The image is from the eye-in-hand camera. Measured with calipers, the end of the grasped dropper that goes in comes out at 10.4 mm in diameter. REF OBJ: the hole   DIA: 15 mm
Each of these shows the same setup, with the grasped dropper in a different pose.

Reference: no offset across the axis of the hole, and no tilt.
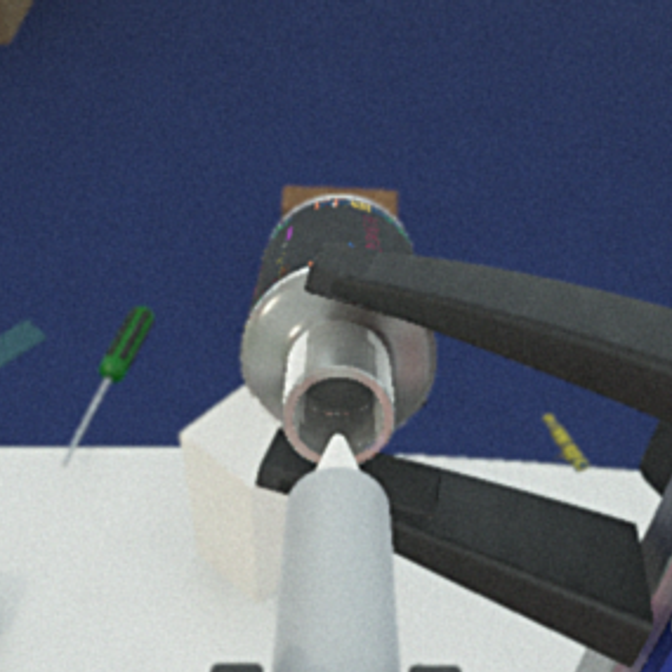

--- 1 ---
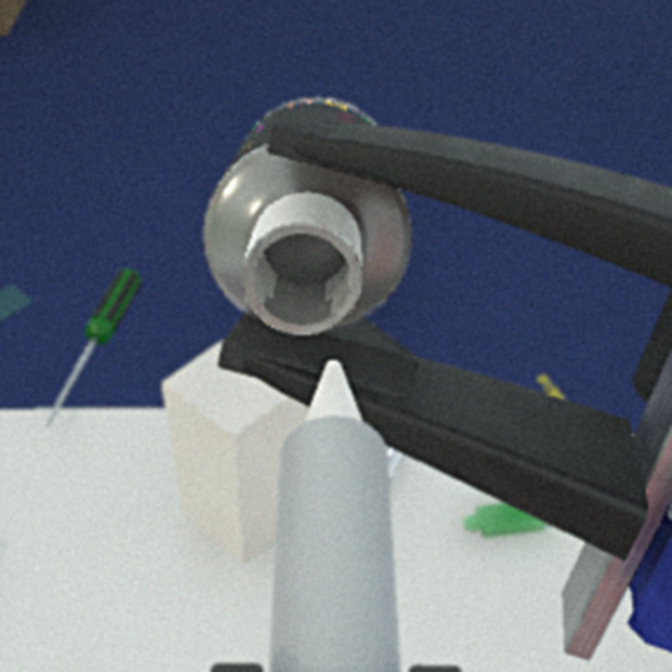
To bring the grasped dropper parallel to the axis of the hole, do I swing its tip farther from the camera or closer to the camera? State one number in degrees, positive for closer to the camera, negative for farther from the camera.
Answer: -11
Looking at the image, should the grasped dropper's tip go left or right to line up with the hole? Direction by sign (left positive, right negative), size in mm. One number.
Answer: 5.6
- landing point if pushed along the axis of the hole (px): (333, 345)

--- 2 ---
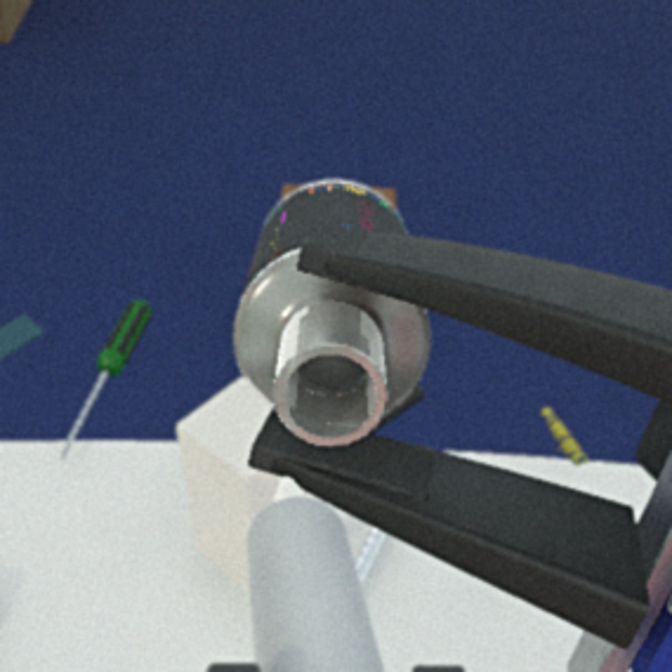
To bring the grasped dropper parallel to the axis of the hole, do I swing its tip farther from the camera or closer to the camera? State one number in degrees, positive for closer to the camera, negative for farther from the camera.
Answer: 6
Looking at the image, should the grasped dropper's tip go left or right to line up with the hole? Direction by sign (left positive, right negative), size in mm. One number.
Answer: -6.1
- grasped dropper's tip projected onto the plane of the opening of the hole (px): (289, 455)

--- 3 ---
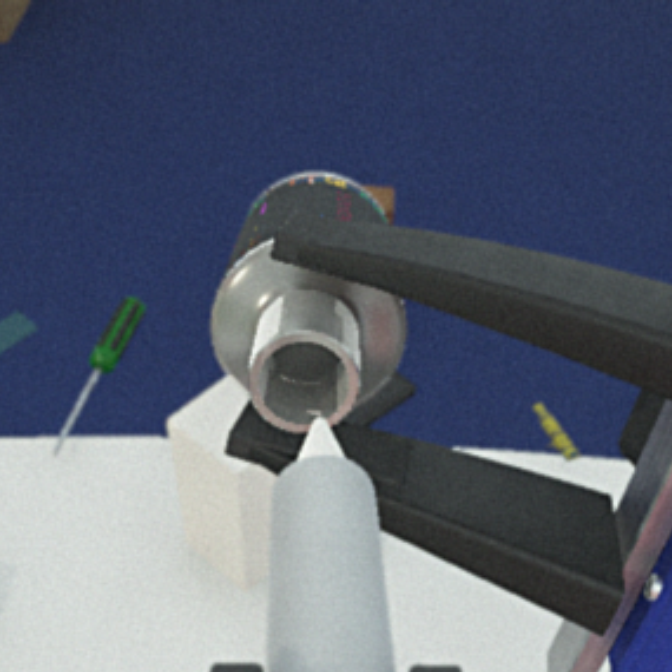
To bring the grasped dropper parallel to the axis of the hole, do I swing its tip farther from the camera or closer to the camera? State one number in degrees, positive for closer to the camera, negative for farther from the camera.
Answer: -2
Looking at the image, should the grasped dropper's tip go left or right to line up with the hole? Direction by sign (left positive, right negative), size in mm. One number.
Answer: 3.0
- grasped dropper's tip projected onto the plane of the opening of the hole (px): (321, 394)

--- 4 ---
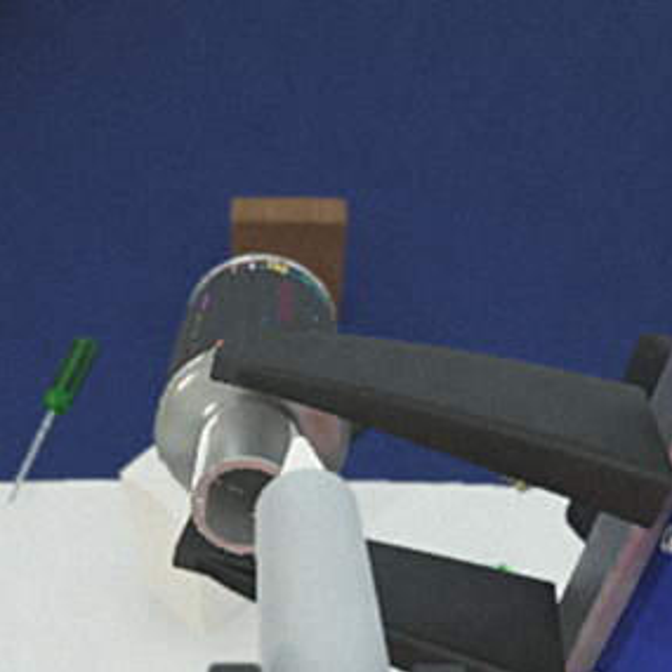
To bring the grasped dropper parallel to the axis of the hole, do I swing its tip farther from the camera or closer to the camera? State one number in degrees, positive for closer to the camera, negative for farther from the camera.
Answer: 0
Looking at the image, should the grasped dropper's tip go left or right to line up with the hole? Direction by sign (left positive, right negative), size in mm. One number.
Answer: 8.3
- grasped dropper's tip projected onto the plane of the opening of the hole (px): (299, 433)

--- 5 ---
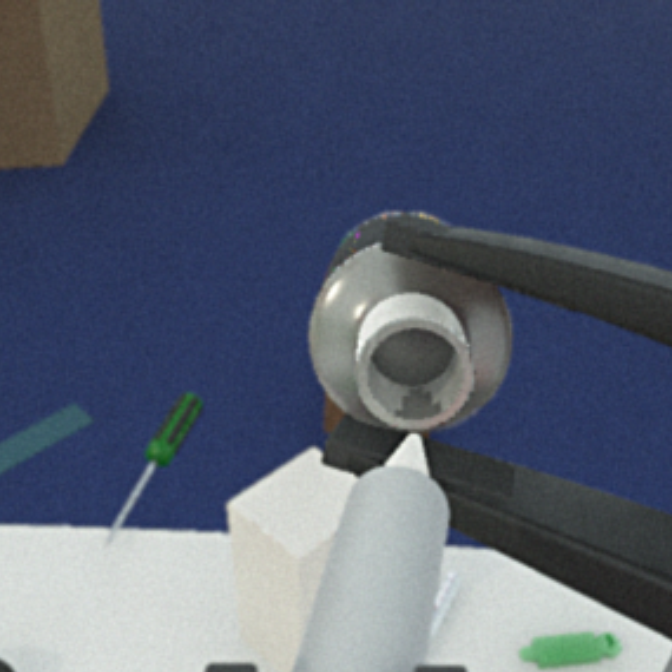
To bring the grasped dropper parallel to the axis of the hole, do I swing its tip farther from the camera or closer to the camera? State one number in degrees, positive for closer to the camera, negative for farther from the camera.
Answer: -8
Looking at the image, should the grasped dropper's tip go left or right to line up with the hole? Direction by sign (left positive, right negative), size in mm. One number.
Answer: -1.1
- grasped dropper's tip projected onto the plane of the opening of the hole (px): (413, 433)

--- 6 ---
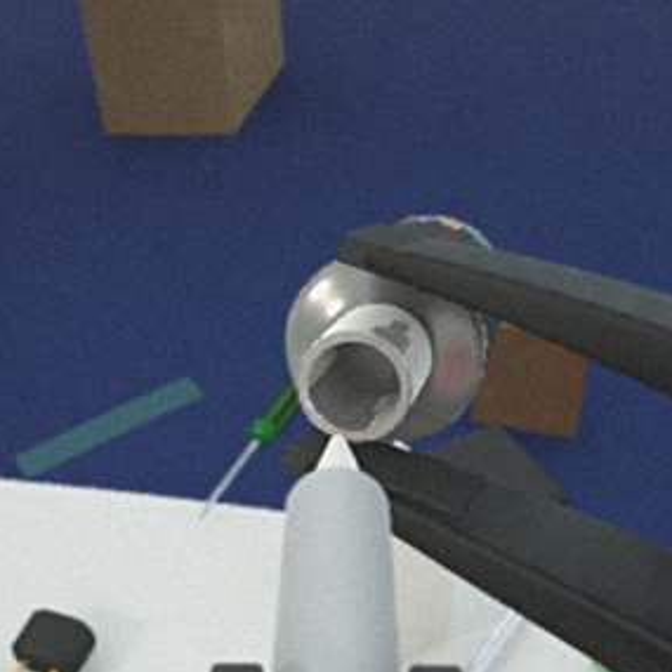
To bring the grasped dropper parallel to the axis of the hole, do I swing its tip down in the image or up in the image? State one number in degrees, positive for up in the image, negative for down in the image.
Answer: -7
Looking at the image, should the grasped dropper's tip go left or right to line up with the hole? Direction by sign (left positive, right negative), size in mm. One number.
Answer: -1.6
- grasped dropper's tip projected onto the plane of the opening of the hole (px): (343, 433)

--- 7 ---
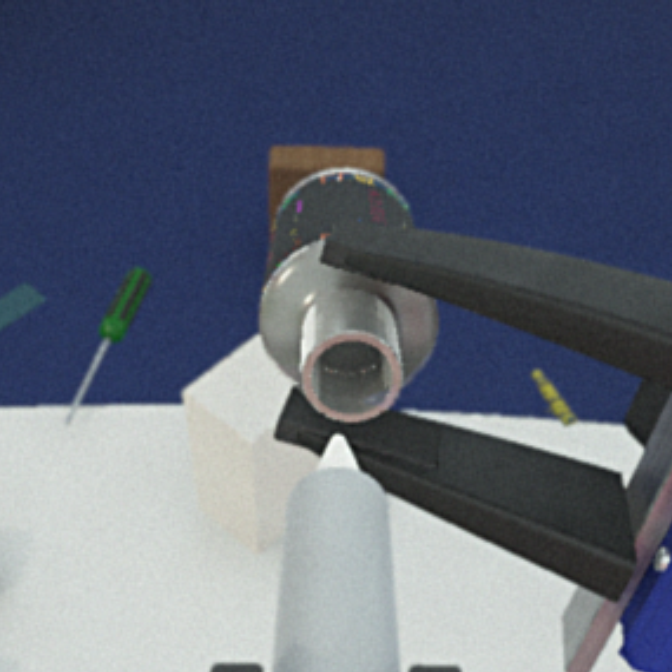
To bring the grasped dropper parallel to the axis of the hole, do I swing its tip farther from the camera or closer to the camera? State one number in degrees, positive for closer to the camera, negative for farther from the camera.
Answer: 3
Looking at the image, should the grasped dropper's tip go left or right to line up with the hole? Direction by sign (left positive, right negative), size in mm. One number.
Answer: -2.8
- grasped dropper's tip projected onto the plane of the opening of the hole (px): (336, 367)
